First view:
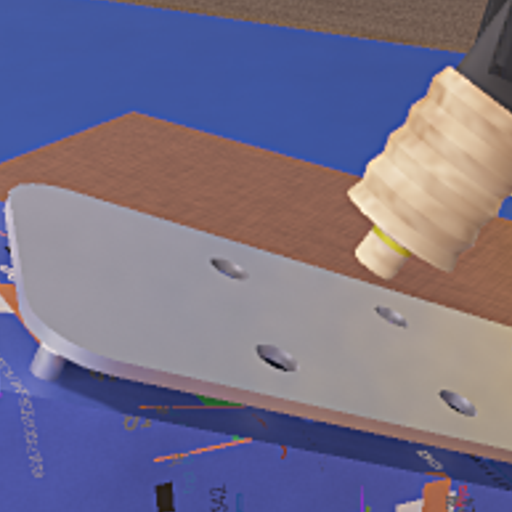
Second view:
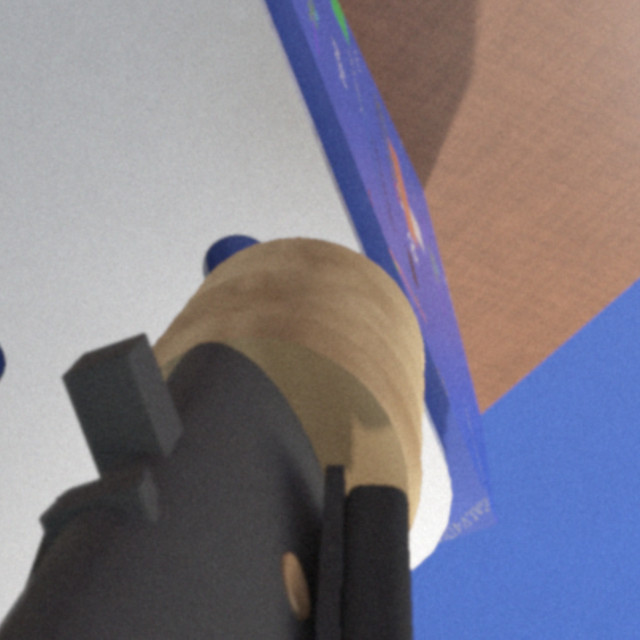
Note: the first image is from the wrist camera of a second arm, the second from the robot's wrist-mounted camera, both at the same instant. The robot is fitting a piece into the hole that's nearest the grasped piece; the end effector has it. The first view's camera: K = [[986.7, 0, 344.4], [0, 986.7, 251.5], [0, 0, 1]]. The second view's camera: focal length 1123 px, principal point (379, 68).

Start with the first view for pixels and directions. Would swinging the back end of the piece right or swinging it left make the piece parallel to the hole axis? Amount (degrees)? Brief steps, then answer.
Tip at (372, 266)
30 mm back along its center line: (477, 132)
If it were straight, that would be at (451, 117)
The difference has a component of 29.6 px right
At about 5.81 px/mm, that's 29.6 / 5.81 = 5.1 mm
Its back end leans asin(5.1 / 30) = 10° that way, so its tip points left
Answer: Left, 10°

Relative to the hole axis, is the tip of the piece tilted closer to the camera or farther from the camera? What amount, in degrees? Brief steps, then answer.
If it were straight, the piece would be seen about 74° from end-on
It's seen about 79° from end-on
Its back end leans 79 - 74 = 5° farther from the camera, so its tip points closer to the camera
Answer: Closer, 5°

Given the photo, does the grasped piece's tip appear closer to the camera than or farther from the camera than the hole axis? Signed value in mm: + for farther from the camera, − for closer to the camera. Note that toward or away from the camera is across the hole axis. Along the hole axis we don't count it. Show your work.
The first view: tip at (372, 266), hole at (277, 357)
The second view: tip at (308, 333), hole at (238, 268)
Let g be the gap along the axis, d the offset away from the first view's camera, and s the offset to the right in the first view
s ≈ 7.8 mm
In the first view it looks 22.3 mm out along the axis: 0.92 g + 0.4 d - 0.01 s = 22.3
In the second view it looks 8.7 mm across the axis (right is positive): -0.99 d - 0.1 s = 8.7
Solving: g = 28.5 mm, d = -9.6 mm
Answer: -9.6
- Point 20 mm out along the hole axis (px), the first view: (322, 272)
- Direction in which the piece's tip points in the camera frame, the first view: [-0.60, 0.78, 0.20]
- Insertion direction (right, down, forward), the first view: [-0.44, 0.85, 0.28]
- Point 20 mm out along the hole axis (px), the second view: (216, 344)
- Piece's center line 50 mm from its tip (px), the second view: (216, 596)
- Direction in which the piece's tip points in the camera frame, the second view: [0.04, -0.07, 1.00]
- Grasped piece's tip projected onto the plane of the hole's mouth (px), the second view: (323, 226)
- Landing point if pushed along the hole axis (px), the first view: (304, 394)

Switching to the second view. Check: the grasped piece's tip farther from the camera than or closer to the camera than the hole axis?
Closer

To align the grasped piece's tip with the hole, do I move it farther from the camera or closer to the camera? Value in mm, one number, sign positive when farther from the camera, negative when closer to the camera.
8.1
